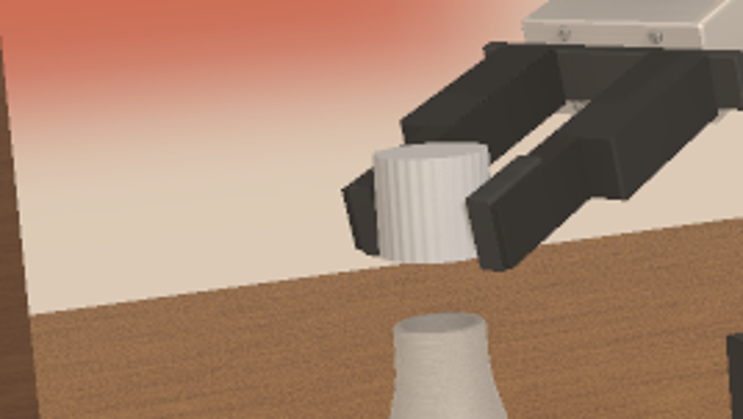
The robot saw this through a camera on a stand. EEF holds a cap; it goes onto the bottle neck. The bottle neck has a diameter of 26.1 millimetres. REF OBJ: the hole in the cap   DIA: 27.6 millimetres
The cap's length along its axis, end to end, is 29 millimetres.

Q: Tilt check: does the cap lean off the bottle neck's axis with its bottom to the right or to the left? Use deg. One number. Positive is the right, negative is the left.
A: -1
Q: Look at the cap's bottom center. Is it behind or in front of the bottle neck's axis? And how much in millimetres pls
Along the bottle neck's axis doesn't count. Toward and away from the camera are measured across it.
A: Can't tell exactly from this view: probably between 1 mm in front and 14 mm behind. A closer look or another angle would help.
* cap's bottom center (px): (437, 252)
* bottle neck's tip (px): (438, 322)
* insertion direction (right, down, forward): [0.09, 0.99, 0.07]
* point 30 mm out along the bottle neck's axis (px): (429, 216)
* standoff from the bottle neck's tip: 18 mm
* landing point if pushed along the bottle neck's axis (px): (442, 314)
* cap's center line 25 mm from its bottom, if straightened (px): (429, 165)
